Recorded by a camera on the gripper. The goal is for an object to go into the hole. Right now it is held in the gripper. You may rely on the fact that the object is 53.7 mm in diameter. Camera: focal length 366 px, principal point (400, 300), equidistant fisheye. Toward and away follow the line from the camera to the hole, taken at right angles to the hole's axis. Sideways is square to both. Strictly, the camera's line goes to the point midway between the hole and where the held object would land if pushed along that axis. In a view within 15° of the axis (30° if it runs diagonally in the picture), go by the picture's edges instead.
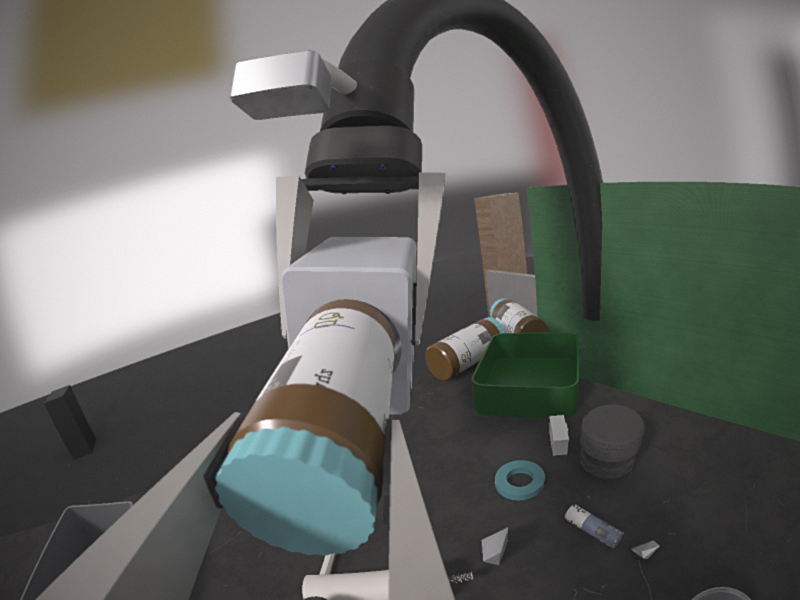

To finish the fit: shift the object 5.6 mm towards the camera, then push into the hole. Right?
Not yet. That move goes the wrong way. Swing the object's back end 2 degrees left, pivoting on its leading end. Move the object 5.6 mm away from the camera. Then slide it straight in.
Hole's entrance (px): (350, 347)
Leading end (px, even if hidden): (349, 341)
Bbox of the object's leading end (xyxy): [308, 301, 391, 377]
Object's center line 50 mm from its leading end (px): (333, 387)
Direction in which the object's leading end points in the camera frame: [0.03, -0.33, 0.94]
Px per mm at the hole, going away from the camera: 1.4
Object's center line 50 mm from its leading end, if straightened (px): (329, 387)
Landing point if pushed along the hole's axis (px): (350, 338)
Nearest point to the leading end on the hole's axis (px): (349, 350)
